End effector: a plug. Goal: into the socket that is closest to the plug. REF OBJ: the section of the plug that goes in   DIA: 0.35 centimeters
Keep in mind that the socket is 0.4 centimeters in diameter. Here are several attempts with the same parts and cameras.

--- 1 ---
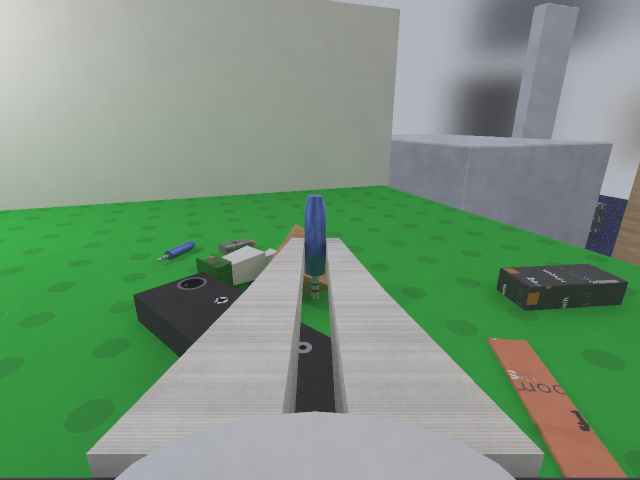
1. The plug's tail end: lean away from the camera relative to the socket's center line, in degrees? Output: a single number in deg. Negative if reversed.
0

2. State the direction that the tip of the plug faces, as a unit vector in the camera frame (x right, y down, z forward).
[0.00, 0.94, 0.33]

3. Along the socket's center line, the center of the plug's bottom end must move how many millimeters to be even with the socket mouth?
28 mm

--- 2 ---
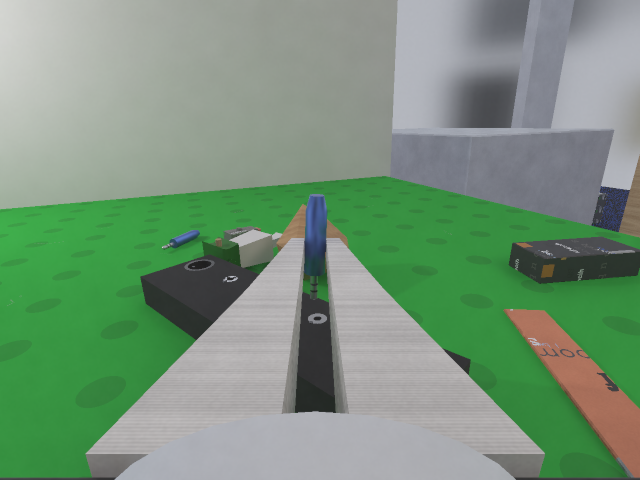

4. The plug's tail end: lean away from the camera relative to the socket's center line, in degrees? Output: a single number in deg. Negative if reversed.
1

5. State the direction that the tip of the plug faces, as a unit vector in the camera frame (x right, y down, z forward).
[-0.03, 0.95, 0.30]

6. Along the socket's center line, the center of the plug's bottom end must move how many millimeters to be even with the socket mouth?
12 mm

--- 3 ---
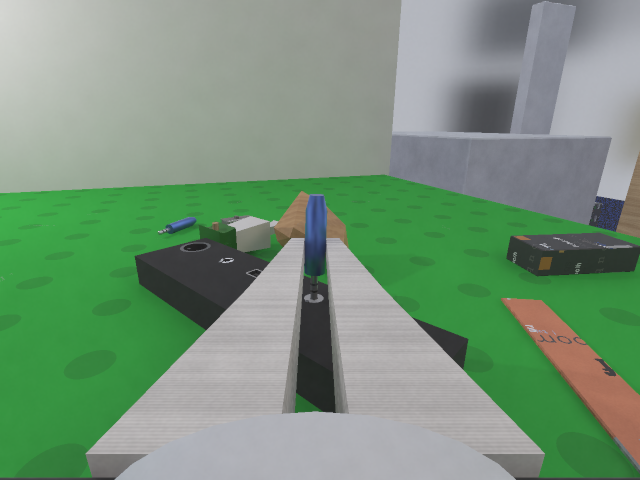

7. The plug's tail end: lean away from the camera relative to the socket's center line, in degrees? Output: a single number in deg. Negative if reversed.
2

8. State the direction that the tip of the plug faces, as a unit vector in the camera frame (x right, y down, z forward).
[-0.03, 0.96, 0.29]

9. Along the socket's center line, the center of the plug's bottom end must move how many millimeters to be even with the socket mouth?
1 mm

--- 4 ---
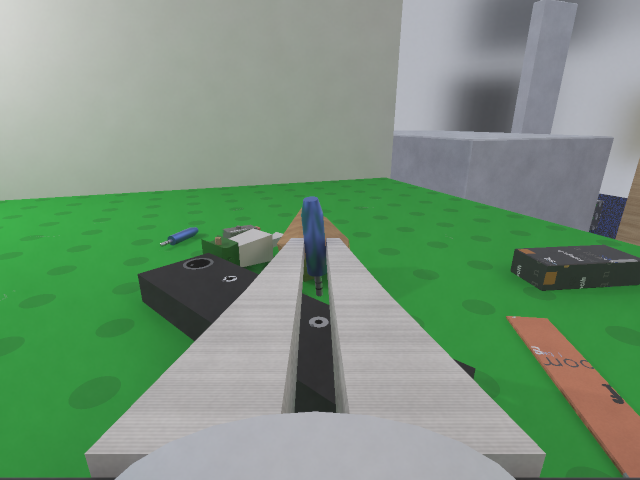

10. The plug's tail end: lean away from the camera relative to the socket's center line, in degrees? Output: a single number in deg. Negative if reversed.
-8

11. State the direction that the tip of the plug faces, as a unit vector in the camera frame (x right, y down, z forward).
[0.08, 0.89, 0.46]

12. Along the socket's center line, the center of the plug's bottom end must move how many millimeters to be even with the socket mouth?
11 mm

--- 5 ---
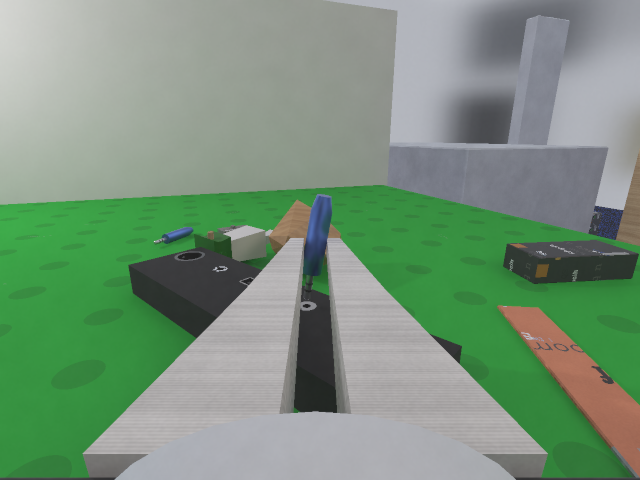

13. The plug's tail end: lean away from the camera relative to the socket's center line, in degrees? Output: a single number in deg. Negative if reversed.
0

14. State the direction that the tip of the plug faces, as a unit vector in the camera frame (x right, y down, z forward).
[-0.16, 0.94, 0.29]

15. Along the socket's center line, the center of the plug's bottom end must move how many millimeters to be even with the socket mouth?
4 mm

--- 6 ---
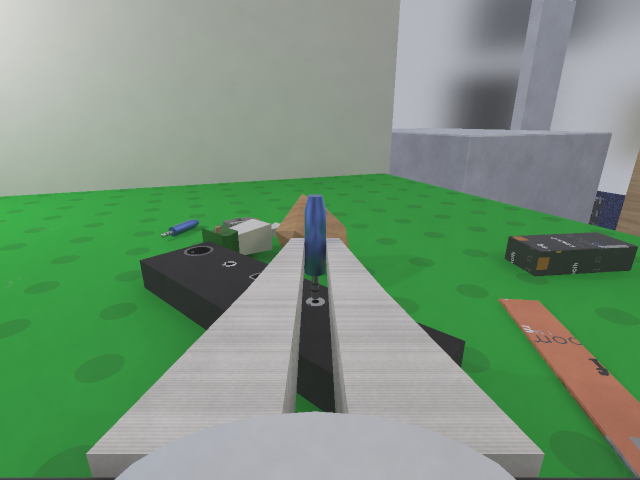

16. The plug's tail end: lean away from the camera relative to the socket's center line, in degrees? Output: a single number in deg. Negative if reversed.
0

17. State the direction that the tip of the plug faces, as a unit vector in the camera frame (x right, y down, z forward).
[0.00, 0.94, 0.33]

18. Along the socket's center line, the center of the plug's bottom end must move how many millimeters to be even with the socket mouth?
5 mm

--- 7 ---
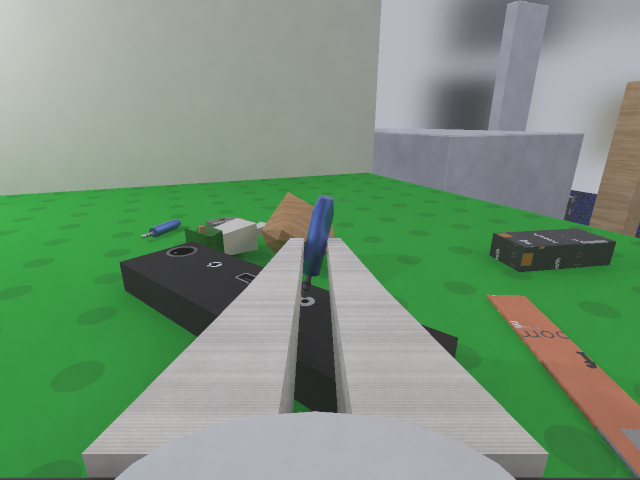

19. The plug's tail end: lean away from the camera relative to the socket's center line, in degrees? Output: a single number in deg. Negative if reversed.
-2

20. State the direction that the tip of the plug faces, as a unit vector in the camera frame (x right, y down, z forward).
[-0.20, 0.92, 0.35]

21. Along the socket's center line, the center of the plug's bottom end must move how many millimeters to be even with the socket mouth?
3 mm
